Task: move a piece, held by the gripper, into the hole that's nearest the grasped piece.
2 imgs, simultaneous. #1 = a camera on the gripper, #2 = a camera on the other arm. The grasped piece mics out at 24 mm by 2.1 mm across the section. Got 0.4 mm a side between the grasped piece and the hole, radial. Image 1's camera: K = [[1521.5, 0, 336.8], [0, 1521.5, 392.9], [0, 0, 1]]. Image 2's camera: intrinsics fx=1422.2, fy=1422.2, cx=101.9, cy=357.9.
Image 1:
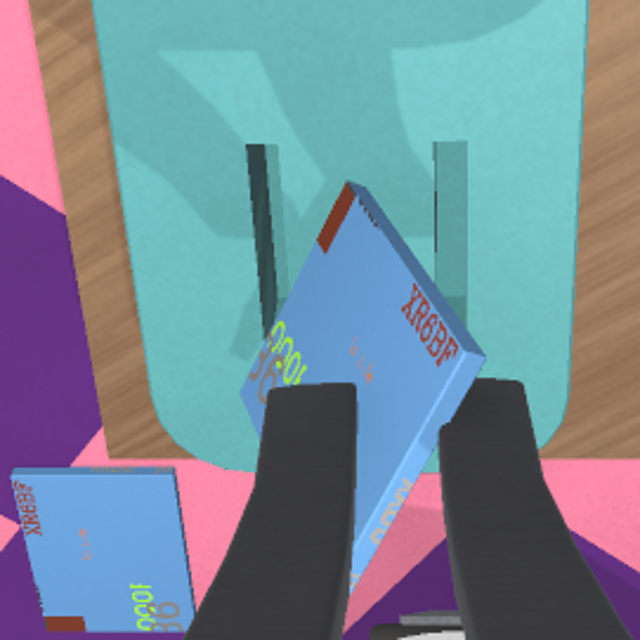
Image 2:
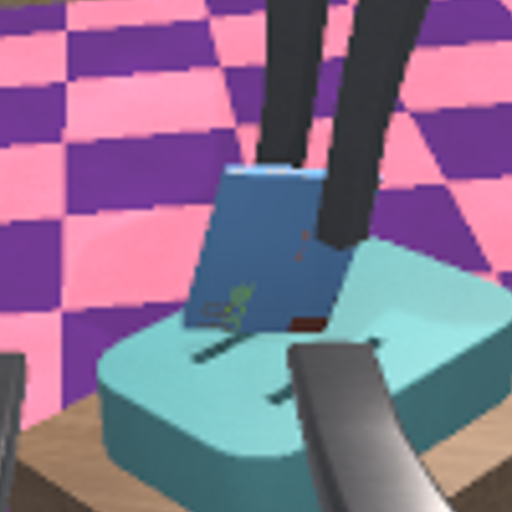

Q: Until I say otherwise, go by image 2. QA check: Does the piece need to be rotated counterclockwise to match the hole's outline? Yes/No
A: Yes
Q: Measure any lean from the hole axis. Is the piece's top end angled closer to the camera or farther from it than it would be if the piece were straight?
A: It's angled closer to the camera.
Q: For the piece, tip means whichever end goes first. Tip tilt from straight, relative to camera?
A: 12.9° away from the camera.
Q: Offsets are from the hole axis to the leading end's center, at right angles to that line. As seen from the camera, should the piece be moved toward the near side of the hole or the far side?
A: far
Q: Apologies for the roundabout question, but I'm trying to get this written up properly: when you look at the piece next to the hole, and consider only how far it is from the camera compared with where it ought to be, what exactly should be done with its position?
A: Move it farther from the camera
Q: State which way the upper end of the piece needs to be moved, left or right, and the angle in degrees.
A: Left, 15.2 degrees
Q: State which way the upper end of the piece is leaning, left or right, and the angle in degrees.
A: Right, 15.2 degrees
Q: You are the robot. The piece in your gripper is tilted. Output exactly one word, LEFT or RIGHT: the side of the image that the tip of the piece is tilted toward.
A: LEFT
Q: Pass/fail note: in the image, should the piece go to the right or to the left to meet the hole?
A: To the left
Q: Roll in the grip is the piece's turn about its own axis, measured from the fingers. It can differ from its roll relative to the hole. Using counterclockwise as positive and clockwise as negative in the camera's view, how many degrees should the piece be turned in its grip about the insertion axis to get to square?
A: +29.8°
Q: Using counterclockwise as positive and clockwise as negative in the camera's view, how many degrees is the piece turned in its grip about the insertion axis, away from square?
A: -29.8°
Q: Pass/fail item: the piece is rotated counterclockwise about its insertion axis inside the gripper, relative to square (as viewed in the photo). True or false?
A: False
